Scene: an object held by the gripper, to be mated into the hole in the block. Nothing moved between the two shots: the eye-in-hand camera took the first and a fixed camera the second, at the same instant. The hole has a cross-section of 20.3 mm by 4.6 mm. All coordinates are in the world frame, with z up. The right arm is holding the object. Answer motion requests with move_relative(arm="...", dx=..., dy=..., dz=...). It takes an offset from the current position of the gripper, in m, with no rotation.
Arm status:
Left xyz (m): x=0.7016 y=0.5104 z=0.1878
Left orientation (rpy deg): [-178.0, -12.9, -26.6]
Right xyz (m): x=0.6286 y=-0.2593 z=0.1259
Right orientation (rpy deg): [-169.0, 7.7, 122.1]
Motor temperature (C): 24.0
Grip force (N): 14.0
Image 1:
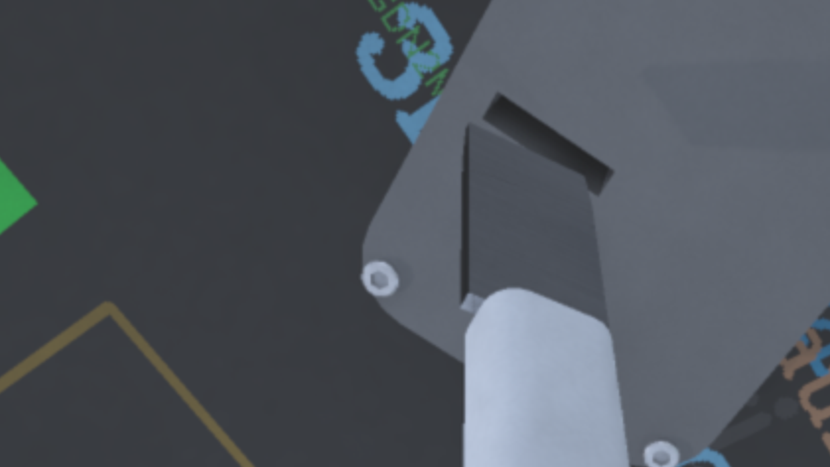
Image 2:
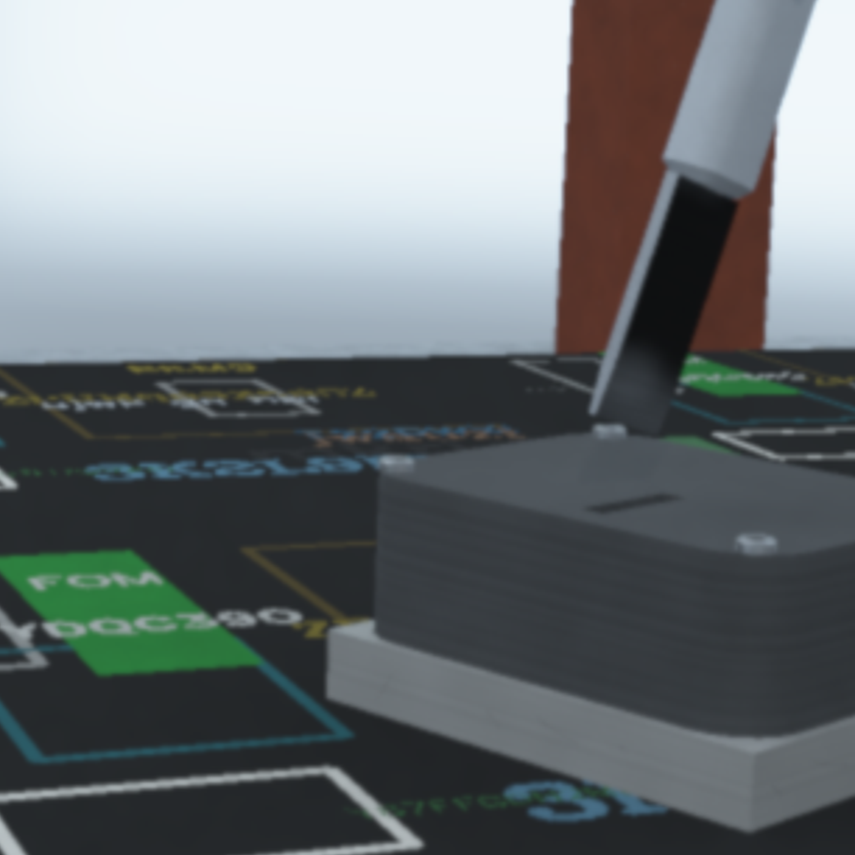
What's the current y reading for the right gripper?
-0.2593
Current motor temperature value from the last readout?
24.0 C
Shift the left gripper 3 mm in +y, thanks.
move_relative(arm="left", dx=0.0000, dy=0.0030, dz=0.0000)
